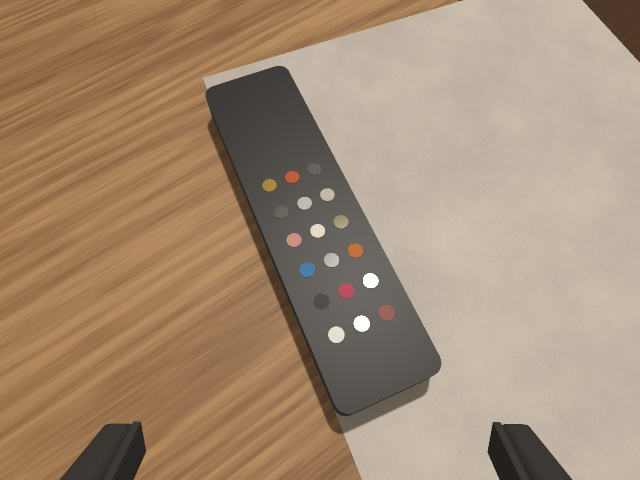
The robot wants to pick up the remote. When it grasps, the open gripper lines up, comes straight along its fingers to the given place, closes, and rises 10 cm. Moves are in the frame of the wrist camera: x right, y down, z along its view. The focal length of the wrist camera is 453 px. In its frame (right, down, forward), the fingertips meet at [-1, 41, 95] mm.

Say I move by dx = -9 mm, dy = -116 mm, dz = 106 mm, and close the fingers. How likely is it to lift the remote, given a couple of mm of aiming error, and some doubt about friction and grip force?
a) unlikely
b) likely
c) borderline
a

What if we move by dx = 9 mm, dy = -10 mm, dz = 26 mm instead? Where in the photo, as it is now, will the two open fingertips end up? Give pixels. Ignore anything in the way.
[216, 355] and [485, 355]
